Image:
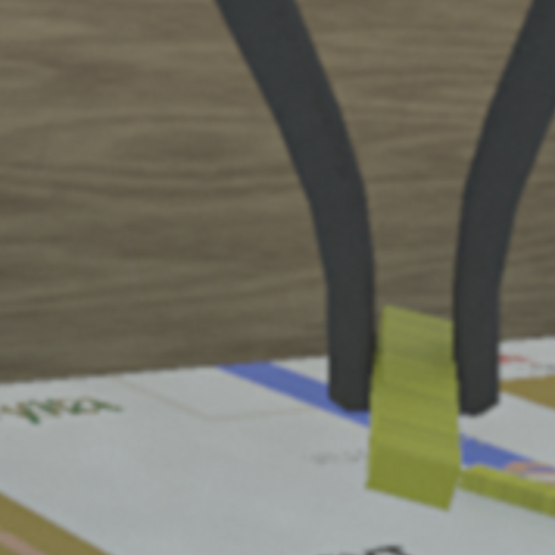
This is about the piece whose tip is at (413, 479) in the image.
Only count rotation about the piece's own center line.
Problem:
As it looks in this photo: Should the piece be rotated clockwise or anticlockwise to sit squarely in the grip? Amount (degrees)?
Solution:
anticlockwise, 15°
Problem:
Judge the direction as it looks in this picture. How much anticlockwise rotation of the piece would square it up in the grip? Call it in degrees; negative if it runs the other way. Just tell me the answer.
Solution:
15
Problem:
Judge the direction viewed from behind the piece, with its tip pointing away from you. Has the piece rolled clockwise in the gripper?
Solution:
no
